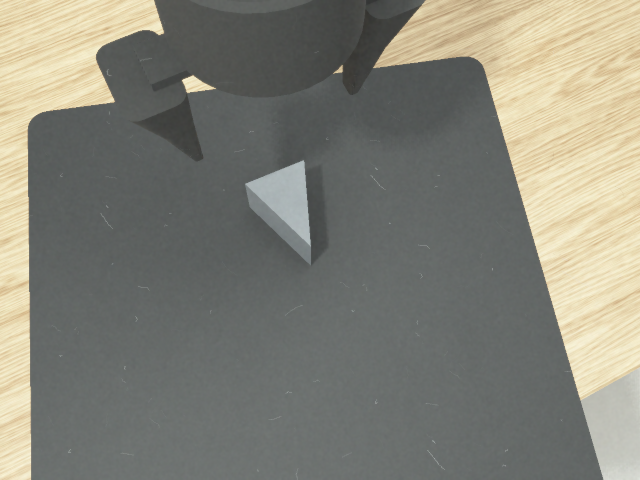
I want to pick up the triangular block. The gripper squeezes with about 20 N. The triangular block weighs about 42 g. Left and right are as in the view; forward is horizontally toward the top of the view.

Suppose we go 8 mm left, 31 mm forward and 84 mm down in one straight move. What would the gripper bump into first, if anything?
Nothing
